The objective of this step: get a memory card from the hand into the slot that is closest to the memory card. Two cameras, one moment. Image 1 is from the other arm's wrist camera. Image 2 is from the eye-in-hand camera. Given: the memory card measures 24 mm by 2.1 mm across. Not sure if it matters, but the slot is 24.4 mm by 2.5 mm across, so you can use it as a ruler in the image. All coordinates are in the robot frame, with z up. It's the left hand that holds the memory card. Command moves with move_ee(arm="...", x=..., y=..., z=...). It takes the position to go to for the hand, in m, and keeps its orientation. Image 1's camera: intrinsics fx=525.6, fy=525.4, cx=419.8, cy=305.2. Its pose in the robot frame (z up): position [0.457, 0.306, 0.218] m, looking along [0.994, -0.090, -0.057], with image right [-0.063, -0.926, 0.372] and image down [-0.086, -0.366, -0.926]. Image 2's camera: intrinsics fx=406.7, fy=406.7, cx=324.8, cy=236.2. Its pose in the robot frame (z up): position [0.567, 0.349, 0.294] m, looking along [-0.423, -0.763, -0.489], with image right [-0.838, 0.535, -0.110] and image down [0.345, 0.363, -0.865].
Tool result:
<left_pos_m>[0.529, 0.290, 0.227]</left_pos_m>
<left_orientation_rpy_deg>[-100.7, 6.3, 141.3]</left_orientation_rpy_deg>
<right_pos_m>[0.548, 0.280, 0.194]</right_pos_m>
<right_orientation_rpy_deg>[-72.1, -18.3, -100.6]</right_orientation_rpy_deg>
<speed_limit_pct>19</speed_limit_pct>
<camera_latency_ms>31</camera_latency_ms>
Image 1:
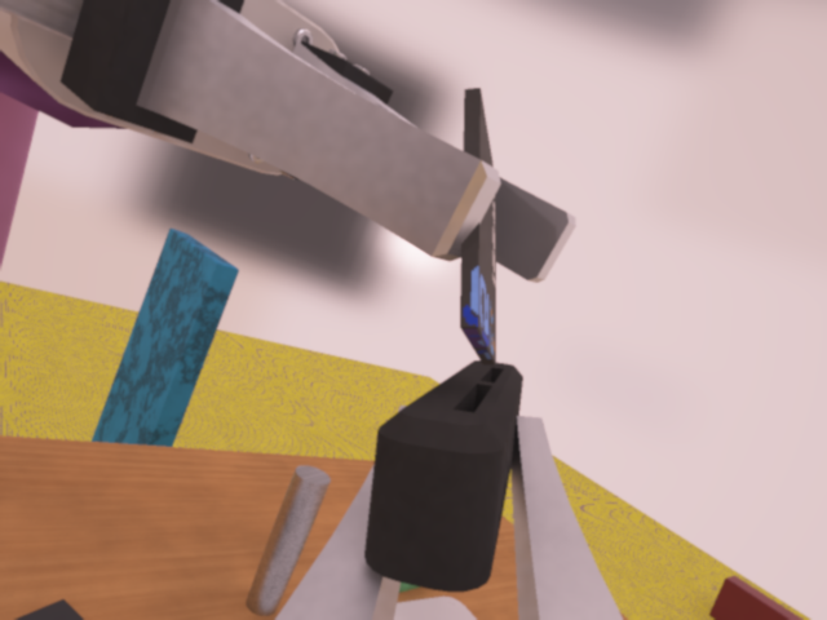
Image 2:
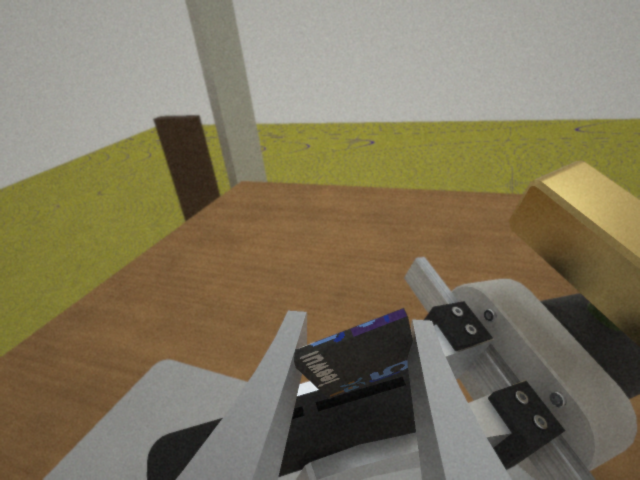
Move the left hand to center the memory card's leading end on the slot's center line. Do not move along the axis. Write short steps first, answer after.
Now at [0.529, 0.290, 0.227]
Move by [0.003, -0.001, 0.000]
x: 0.529 + 0.003 = 0.532
y: 0.290 - 0.001 = 0.289
z: 0.227 + 0.000 = 0.227
Answer: move_ee(arm="left", x=0.532, y=0.289, z=0.227)
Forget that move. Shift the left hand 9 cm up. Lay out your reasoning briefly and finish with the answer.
Now at [0.529, 0.290, 0.227]
Move by [0.000, 0.000, 0.090]
x: 0.529 + 0.000 = 0.529
y: 0.290 + 0.000 = 0.290
z: 0.227 + 0.090 = 0.317
Answer: move_ee(arm="left", x=0.529, y=0.290, z=0.317)
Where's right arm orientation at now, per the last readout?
[-72.1, -18.3, -100.6]
